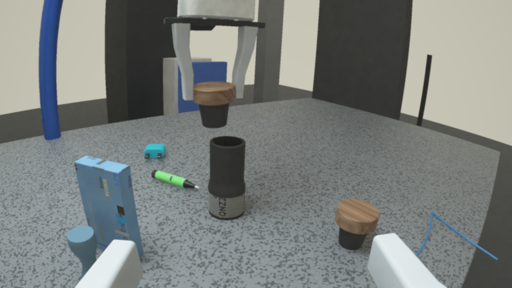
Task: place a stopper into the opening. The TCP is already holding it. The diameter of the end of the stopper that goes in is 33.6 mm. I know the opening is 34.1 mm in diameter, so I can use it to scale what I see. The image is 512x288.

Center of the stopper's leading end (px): (214, 124)
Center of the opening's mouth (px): (227, 141)
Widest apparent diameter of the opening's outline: 30 px
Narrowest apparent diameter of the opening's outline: 10 px
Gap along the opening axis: 18.0 mm
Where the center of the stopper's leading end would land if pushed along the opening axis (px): (214, 139)

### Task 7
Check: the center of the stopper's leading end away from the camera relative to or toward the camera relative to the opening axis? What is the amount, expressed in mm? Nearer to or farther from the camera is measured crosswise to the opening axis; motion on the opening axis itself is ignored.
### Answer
Can't tell exactly from this view: probably between 3.0 mm toward and 12.0 mm away. I'd look again from closer, or from another side.

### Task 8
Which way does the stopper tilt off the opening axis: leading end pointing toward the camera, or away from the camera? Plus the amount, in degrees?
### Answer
Away, 4°

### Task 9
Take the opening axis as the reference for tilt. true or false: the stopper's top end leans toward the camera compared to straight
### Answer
true

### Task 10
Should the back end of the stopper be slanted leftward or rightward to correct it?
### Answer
It should be slanted rightward.

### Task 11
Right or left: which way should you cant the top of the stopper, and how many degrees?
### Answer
Right, 3 degrees

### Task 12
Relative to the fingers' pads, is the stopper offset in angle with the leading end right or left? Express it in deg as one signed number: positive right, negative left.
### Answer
4

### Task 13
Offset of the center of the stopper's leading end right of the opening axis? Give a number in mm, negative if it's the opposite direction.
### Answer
-15.2
